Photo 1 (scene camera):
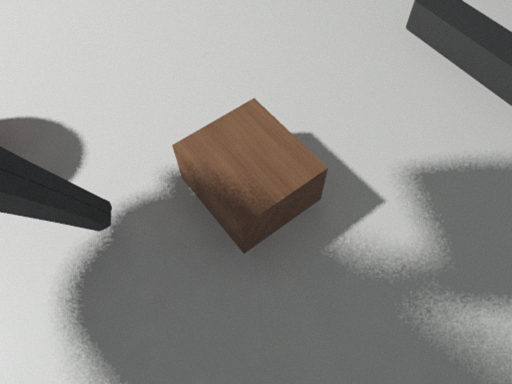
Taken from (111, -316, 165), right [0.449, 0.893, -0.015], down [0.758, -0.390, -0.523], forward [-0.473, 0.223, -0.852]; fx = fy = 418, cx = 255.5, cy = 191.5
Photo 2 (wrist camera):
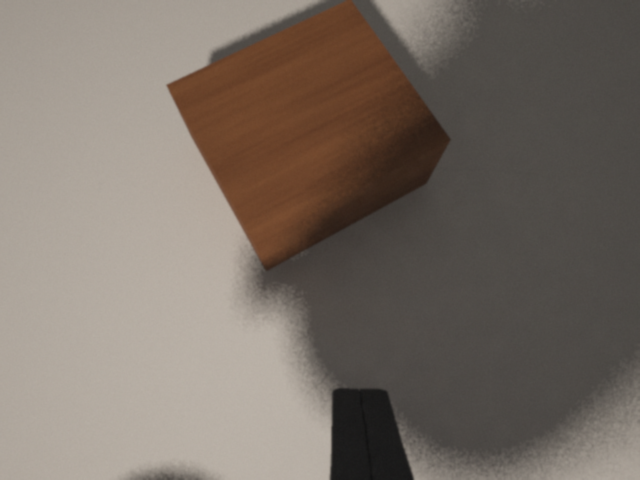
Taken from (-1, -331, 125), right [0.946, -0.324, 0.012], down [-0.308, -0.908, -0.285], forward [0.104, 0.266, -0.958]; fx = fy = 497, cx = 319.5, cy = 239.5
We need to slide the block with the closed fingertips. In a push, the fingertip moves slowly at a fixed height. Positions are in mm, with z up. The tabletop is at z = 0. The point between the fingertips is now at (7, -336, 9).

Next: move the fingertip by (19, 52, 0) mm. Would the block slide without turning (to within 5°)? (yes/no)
no

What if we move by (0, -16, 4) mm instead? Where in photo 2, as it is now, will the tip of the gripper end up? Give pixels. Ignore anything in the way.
(387, 474)
